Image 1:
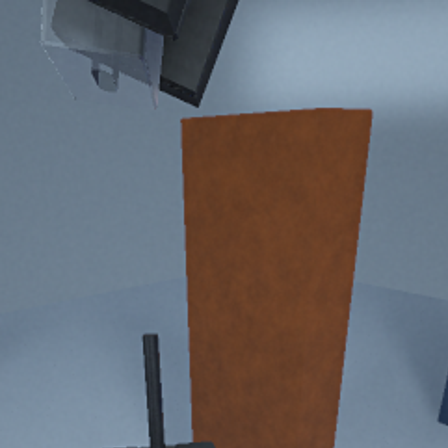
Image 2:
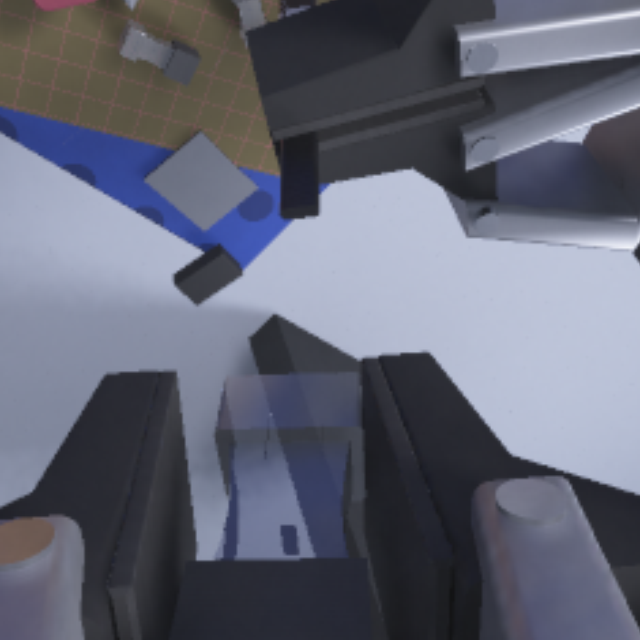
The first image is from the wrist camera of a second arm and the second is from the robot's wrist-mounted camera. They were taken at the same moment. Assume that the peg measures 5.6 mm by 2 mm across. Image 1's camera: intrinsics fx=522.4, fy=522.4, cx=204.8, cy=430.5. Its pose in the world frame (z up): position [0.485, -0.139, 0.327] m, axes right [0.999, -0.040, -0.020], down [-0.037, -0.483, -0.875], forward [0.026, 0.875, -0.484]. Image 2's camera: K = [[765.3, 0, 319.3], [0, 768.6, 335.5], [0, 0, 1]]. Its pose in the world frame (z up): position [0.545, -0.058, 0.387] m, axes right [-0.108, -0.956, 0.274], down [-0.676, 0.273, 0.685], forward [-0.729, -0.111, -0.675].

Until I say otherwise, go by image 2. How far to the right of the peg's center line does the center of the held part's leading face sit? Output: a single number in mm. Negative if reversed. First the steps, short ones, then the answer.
Leading end at [296, 410], peg at [300, 212]
Gap along the axis ≈ 30.6 mm
Pushed straight on, it lands at [295, 234]
Its miss has a component of 4.2 px left
Scale that way ≈ 7.25 px/mm
Offset = 4.2 / 7.25 = 0.6 mm
So: -0.6
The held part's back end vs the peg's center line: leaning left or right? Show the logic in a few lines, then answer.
Leading end at [296, 410]
20 mm back along its center line: [285, 561]
If it were straight, that would be at [296, 580]
The difference has a component of 11.0 px left
At about 10.66 px/mm, that's 11.0 / 10.66 = 1.0 mm
Its back end leans asin(1.0 / 20) = 3° that way, so its leading end points right
So: Left
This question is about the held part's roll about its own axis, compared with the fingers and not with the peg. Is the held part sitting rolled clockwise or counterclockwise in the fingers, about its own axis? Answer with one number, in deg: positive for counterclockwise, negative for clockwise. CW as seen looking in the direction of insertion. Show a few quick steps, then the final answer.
Across its leading end, its midline runs from [230, 412] to [363, 408]
Square in the fingers, that would run from [229, 409] to [363, 411]
So it's rolled about 3° counterclockwise
So: 3
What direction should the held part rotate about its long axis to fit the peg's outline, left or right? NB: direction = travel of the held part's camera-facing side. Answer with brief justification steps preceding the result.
Across its leading end, its midline runs from [230, 412] to [363, 408]
Matched to the peg, that would run from [231, 415] to [362, 405]
So it's rolled about 4° right
So: Left
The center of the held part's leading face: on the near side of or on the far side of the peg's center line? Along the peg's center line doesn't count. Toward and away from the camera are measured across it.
Far side
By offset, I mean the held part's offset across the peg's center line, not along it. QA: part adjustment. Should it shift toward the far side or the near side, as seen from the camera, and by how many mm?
Near side, 3.7 mm
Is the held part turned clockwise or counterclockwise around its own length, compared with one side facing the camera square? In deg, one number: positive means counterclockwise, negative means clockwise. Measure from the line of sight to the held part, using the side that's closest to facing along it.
8
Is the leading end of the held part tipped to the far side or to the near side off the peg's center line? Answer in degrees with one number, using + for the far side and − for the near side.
9
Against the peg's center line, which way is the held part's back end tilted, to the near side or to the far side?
Near side
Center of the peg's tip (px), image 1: [150, 334]
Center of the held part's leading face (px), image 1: [104, 81]
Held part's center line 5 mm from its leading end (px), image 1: [108, 35]
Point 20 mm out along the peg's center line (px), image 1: [139, 172]
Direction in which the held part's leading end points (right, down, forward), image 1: [-0.13, 0.97, 0.21]
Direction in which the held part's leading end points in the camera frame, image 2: [0.03, -0.62, 0.79]
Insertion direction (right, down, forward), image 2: [-0.02, -0.74, 0.67]
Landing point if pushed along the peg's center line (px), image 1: [124, 335]
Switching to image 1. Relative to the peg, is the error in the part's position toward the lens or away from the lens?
Away from the lens
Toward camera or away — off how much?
1.4 mm away from the camera.
